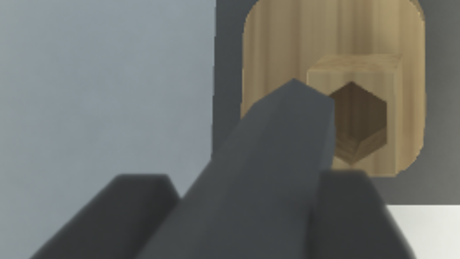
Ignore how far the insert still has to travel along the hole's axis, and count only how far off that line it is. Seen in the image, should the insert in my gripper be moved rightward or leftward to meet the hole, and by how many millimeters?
Rightward, 6.9 mm
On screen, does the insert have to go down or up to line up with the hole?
Down
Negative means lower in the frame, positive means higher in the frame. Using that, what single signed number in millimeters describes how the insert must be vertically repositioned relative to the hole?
-5.7 mm
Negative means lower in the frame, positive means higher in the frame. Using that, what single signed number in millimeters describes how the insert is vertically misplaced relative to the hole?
+5.7 mm
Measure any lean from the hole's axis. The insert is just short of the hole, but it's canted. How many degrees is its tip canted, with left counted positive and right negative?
+6°
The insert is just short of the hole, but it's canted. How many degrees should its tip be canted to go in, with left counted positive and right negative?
-6°
